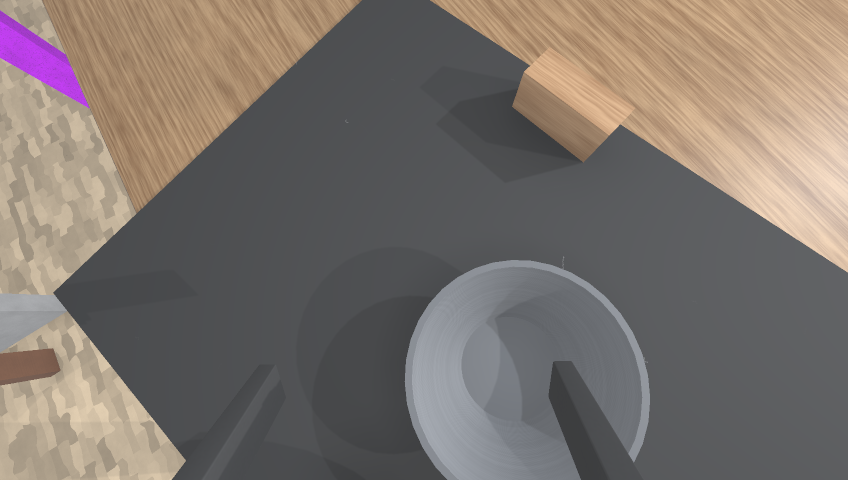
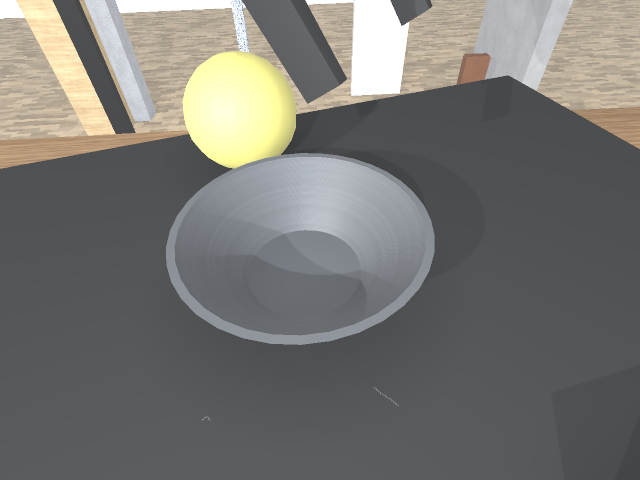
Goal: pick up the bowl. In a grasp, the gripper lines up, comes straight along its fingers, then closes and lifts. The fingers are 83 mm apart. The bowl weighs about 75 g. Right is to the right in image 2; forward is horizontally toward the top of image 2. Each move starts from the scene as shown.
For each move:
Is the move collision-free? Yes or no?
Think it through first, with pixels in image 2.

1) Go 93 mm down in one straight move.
Path of the gripper's tip: [380, 47] to [365, 221]
Height above the table: 95 mm to 2 mm
After 88 mm, a finger hits the bowl at [320, 266].
Answer: No

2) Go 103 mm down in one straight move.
Path of the gripper's tip: [380, 47] to [364, 234]
Height above the table: 95 mm to -8 mm
After 88 mm, a finger hits the bowl at [320, 266].
Answer: No

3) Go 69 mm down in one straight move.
Path of the gripper's tip: [380, 47] to [368, 187]
Height above the table: 95 mm to 26 mm
Nothing is in the way.
Answer: Yes

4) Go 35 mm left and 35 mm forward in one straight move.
Path of the gripper's tip: [380, 47] to [294, 22]
Height above the table: 95 mm to 95 mm
Nothing is in the way.
Answer: Yes
